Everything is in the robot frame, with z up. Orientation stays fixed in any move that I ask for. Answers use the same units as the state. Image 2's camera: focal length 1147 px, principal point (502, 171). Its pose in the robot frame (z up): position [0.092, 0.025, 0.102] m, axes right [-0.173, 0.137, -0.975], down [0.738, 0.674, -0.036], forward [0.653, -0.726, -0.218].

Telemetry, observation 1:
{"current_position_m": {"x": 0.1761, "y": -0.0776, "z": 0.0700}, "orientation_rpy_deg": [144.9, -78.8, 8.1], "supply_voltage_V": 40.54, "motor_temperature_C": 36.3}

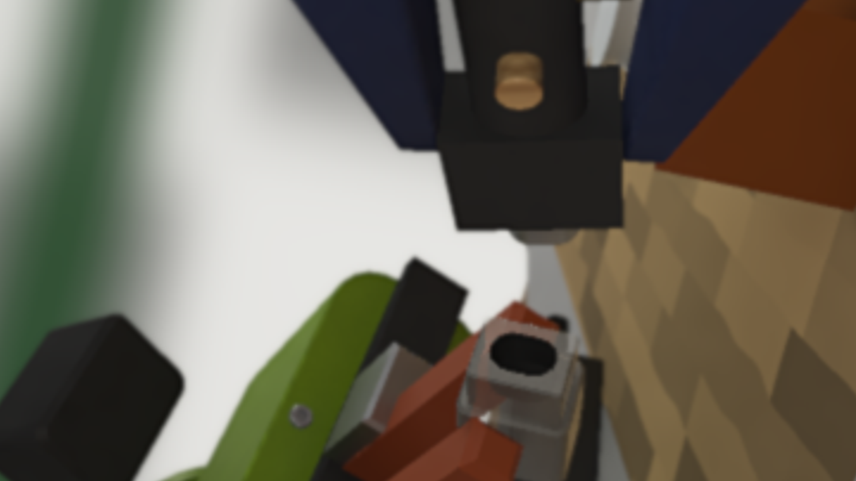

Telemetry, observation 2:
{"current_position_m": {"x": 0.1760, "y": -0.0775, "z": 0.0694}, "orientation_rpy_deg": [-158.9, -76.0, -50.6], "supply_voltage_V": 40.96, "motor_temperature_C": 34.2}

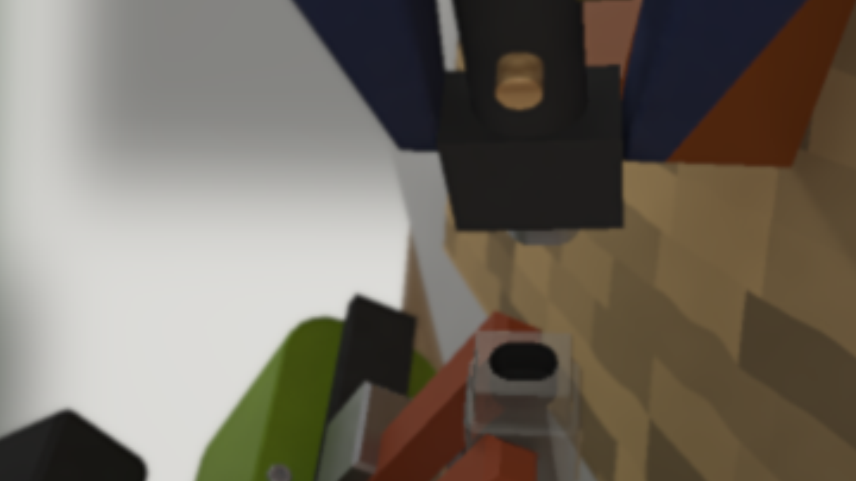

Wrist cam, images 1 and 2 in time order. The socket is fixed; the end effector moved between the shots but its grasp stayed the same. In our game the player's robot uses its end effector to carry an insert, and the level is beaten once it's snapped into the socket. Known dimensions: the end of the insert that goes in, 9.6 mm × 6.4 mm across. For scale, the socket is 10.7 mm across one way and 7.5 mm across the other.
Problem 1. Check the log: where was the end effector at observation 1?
{"x": 0.1761, "y": -0.0776, "z": 0.0700}
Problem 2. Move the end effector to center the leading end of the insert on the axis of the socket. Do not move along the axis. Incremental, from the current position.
{"x": 0.0004, "y": -0.0060, "z": 0.0019}
